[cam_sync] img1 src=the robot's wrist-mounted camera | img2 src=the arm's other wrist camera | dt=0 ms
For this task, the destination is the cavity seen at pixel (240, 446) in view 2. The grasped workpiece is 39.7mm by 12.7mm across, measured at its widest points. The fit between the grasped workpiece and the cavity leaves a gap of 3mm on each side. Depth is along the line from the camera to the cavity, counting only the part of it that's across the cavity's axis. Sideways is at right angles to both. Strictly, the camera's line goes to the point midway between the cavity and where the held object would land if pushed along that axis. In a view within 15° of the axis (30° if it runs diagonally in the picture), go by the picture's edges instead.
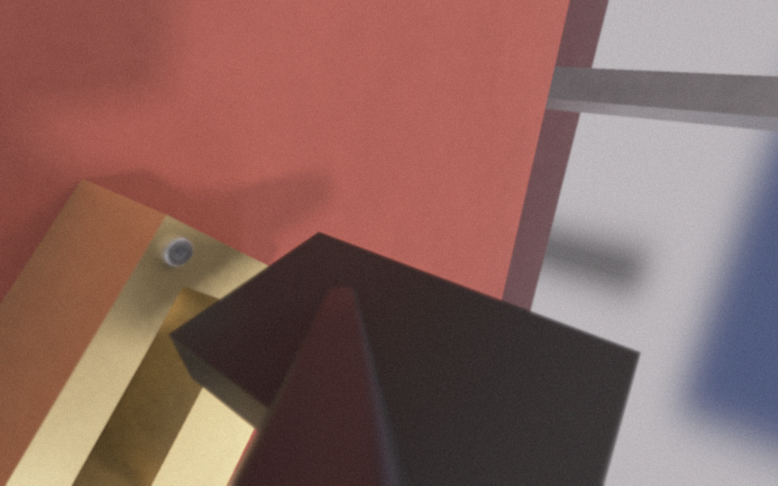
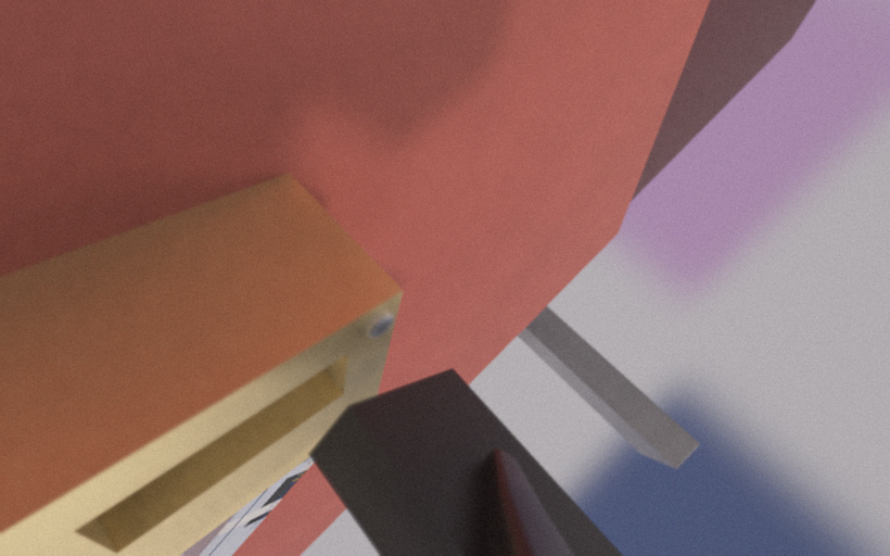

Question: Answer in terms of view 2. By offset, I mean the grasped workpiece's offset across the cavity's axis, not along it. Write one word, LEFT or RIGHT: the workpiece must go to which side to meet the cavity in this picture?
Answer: LEFT
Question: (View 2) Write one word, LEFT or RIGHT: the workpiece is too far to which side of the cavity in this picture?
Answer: RIGHT
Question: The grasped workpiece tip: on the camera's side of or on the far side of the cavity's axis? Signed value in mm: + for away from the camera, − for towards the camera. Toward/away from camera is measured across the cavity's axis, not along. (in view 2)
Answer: 8.4
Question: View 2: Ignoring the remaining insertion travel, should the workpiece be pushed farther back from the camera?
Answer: No.
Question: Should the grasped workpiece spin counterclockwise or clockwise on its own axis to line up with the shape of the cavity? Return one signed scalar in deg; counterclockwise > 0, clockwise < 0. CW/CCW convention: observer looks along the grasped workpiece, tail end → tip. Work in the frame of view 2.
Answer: 36
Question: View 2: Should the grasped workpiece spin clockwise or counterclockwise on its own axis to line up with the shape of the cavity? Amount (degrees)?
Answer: Counterclockwise, 36°
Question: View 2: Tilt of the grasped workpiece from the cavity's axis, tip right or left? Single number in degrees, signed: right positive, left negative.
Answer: 1
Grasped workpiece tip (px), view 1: (261, 297)
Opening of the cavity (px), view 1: (164, 393)
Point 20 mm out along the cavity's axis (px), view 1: (220, 440)
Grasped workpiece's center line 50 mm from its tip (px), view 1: (464, 407)
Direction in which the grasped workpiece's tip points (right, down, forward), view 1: [-0.81, -0.29, 0.51]
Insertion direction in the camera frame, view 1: [-0.82, -0.27, 0.51]
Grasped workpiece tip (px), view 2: (392, 403)
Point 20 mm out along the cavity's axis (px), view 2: (305, 541)
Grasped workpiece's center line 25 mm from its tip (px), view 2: (475, 504)
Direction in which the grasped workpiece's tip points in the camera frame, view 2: [-0.66, -0.67, 0.34]
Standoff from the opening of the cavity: 10.1 mm
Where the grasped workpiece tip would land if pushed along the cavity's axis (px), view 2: (362, 368)
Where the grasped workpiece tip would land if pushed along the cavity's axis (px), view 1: (233, 283)
